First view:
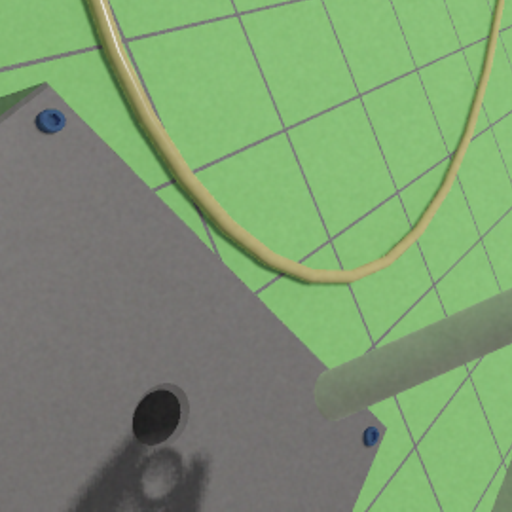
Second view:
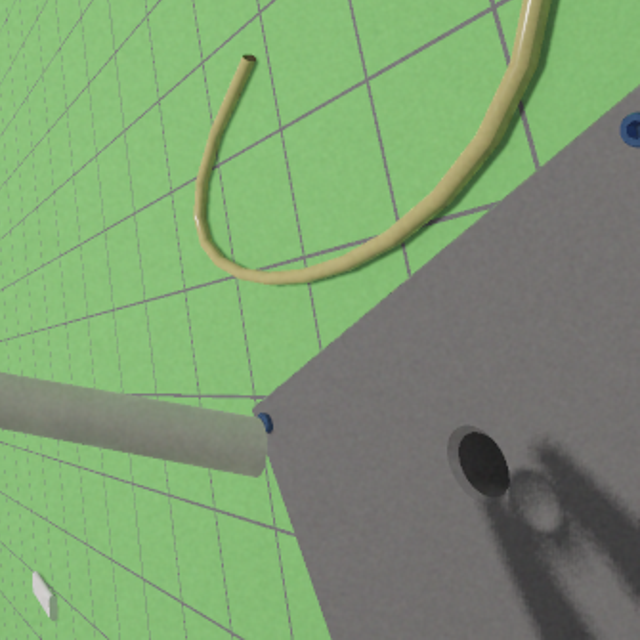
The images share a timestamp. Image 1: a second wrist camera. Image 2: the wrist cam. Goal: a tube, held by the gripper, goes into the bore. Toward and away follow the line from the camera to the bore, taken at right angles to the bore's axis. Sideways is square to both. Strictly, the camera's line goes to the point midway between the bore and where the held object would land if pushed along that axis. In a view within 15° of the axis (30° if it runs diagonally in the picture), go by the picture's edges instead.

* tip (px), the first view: [331, 395]
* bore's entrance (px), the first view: [161, 416]
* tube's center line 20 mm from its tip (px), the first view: [428, 352]
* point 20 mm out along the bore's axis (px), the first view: [245, 400]
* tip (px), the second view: [255, 446]
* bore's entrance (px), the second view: [476, 464]
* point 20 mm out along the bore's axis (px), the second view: [345, 464]
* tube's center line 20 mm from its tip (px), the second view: [117, 421]
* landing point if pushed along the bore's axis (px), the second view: [491, 446]
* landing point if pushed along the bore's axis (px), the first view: [181, 422]
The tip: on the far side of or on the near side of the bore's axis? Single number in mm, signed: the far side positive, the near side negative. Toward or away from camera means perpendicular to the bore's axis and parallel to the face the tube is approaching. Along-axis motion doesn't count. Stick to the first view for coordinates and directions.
+4
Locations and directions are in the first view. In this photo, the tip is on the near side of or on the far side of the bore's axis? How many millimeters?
4 mm to the far side
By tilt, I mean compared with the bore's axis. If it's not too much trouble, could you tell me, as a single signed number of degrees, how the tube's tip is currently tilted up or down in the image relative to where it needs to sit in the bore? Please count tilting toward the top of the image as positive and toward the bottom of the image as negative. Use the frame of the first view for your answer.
-12°
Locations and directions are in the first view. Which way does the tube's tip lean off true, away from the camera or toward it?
Toward
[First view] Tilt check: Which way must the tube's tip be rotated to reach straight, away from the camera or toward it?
The tip must be rotated 5° away from the camera.
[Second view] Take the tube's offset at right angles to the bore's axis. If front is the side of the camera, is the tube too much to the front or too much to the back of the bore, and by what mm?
Too much to the front, 4 mm.
